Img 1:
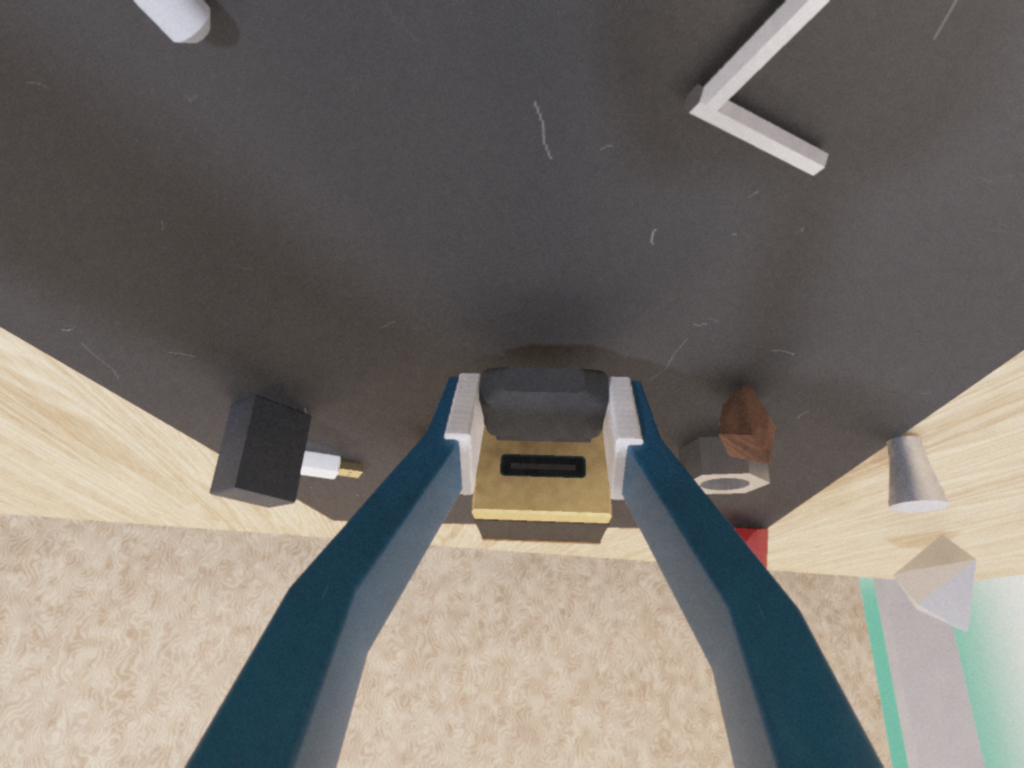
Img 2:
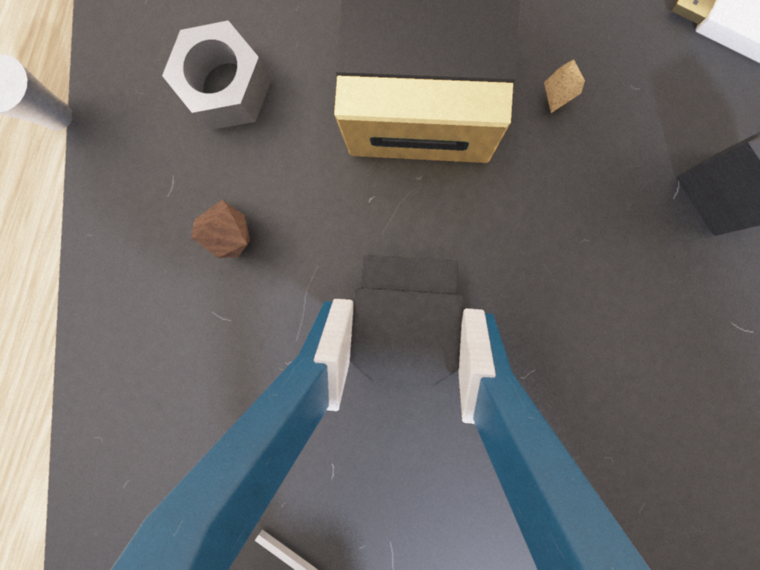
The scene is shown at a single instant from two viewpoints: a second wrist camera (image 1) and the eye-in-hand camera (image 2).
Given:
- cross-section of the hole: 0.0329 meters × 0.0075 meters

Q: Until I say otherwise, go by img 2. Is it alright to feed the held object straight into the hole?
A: Yes. It's lined up and straight, so guide it straight in.
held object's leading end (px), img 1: (543, 431)
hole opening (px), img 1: (543, 465)
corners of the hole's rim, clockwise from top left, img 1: (502, 455), (583, 458), (583, 476), (501, 473)
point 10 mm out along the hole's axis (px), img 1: (543, 458)
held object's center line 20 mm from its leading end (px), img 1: (543, 410)
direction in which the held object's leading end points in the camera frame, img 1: [0.05, 0.41, 0.91]
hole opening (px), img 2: (418, 143)
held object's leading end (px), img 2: (410, 258)
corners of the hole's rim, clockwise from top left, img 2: (371, 137), (467, 142), (464, 149), (373, 145)
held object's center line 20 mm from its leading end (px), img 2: (407, 315)
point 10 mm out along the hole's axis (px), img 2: (416, 171)
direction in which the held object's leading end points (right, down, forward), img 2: [0.07, -1.00, 0.04]
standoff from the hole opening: 41 mm
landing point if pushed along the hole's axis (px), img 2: (418, 143)
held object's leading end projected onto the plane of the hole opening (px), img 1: (543, 465)
